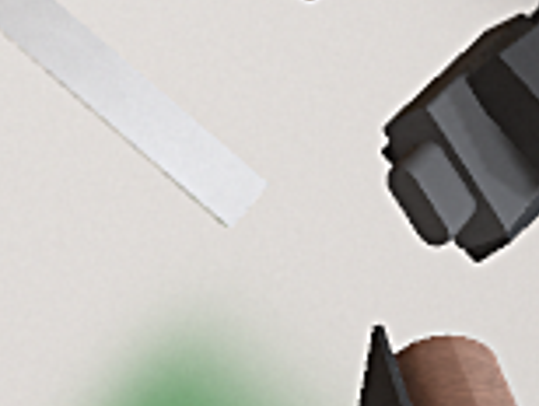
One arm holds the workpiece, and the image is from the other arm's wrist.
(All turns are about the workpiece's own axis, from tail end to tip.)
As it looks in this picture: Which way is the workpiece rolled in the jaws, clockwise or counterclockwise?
Clockwise

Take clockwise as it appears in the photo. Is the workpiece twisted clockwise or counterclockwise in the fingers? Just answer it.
Clockwise

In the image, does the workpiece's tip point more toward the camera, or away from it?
Toward

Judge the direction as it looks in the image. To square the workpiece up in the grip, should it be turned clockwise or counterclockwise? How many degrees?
Counterclockwise, 13.2°

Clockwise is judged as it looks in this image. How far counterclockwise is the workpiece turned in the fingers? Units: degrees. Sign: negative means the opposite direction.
-13.2
